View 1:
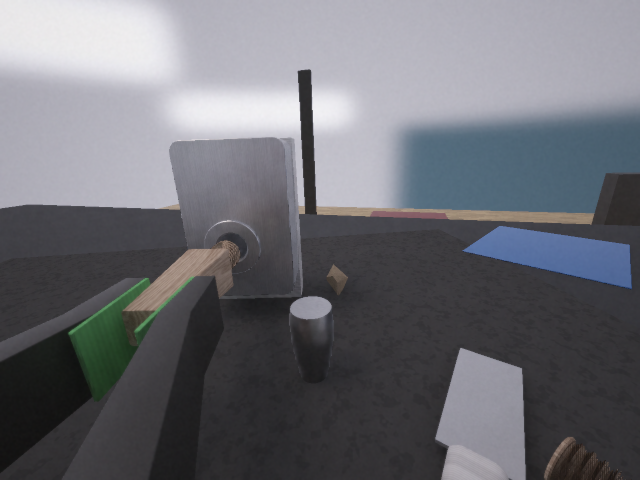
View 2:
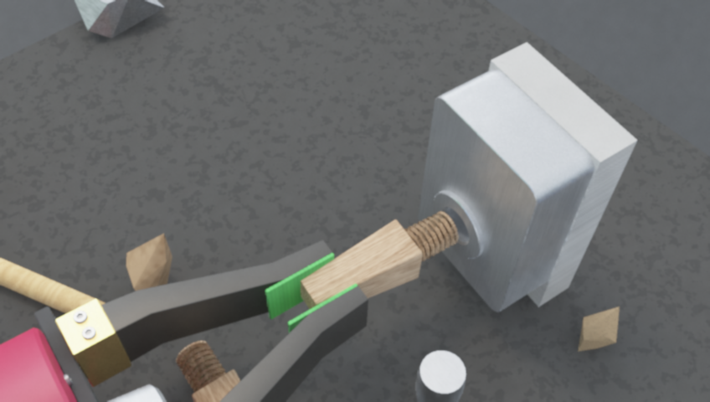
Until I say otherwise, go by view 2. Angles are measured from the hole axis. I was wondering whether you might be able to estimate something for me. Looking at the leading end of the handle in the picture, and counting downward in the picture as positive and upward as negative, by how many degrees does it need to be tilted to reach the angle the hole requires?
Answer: -2°

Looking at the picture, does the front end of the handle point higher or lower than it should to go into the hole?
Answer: lower

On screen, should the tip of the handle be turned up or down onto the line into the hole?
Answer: up

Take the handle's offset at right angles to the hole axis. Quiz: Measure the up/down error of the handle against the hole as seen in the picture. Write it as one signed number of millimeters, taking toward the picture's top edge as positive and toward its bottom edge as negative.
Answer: +1.1 mm

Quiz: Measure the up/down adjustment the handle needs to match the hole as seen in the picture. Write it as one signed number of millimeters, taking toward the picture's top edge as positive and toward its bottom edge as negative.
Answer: -1.1 mm

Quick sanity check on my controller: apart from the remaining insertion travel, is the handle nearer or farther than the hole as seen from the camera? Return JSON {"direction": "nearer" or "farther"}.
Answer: {"direction": "farther"}
